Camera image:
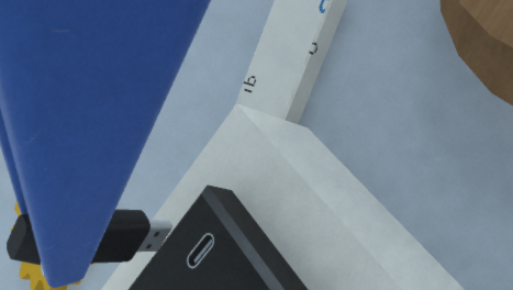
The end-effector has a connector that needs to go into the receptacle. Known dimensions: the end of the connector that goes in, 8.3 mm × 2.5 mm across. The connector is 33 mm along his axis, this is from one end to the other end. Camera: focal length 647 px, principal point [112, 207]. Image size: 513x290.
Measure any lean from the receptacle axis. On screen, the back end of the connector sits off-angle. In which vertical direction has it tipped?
Down
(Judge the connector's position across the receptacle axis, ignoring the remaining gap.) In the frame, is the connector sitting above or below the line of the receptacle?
Above
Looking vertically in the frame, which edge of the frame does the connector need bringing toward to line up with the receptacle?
The bottom edge
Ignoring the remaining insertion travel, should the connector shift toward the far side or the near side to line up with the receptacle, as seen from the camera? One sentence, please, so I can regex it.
It should shift toward the near side.
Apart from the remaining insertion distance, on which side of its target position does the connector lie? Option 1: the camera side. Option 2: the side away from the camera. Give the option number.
2
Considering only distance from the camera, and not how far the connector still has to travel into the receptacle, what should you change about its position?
Move it closer to the camera
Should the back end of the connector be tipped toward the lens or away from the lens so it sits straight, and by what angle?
Toward the lens, 4°
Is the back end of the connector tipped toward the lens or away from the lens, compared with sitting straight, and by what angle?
Away from the lens, 4°
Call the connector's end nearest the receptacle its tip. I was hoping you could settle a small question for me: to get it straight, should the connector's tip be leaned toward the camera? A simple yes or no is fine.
No
